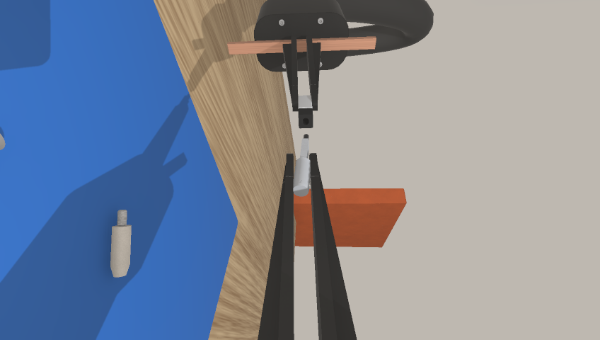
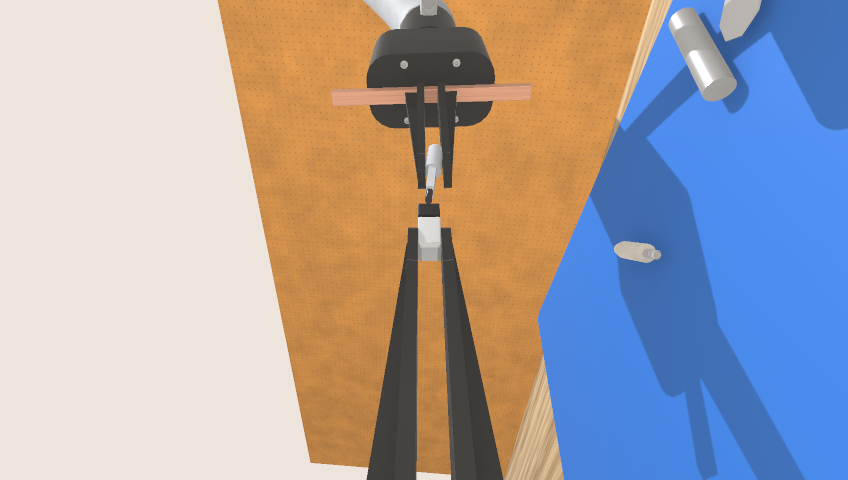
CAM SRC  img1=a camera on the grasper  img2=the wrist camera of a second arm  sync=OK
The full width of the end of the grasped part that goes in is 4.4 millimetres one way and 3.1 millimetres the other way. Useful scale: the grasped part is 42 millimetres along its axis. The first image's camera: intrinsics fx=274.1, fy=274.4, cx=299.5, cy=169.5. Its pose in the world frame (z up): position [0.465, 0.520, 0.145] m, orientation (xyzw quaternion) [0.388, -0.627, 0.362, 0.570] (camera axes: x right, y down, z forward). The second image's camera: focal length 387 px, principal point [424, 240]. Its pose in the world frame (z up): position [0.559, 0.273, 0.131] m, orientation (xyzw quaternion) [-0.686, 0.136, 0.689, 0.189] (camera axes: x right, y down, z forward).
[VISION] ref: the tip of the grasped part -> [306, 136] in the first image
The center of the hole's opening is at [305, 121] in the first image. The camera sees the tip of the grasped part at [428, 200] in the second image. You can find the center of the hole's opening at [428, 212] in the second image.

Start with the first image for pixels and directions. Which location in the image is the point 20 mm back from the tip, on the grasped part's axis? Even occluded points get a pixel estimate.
[303, 160]

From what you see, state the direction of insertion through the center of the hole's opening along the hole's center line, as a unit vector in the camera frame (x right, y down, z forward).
[-0.02, -0.70, 0.71]

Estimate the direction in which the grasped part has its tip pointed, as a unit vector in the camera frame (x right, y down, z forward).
[0.08, -0.71, 0.70]

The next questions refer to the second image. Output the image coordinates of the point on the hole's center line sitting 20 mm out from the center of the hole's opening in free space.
[428, 184]

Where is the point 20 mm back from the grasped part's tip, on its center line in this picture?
[432, 174]

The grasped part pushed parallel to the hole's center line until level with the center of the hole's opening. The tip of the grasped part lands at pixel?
[428, 217]

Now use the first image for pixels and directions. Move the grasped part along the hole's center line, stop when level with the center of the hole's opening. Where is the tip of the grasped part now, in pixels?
[305, 125]

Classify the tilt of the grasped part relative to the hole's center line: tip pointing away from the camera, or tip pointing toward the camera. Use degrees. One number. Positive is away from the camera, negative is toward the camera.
-0.5

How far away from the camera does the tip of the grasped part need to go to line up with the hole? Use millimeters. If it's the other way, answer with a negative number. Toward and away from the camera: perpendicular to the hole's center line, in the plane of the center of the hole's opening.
-2.7

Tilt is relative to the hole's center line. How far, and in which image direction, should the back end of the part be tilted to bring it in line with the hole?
5.7° to the right

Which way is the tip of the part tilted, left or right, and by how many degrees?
Right, 5.7 degrees

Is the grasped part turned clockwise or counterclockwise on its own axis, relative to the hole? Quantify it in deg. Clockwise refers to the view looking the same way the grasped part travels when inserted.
Hard to tell from this view: somewhere between 15.0° clockwise and 16.0° counterclockwise. A closer look or another angle would help.

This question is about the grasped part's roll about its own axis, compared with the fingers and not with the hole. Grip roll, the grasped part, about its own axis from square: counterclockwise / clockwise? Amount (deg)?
Can't tell exactly from this view: somewhere between 2.0° clockwise and 28.0° counterclockwise. A closer look or another angle would help.
